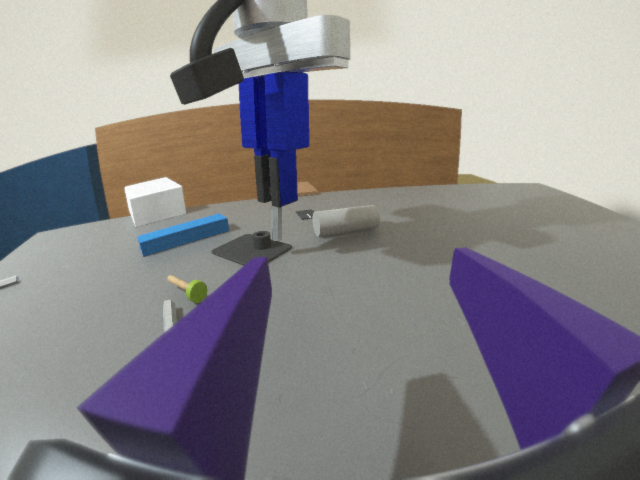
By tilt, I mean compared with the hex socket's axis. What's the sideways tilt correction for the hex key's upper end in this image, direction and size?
Left, 4°
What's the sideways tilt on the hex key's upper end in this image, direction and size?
Right, 4°
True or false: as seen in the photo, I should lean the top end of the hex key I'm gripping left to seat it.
True
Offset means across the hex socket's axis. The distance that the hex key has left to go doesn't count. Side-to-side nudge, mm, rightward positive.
-13.0 mm
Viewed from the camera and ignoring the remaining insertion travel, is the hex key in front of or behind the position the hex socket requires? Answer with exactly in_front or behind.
in_front
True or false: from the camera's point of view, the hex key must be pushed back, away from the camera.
True
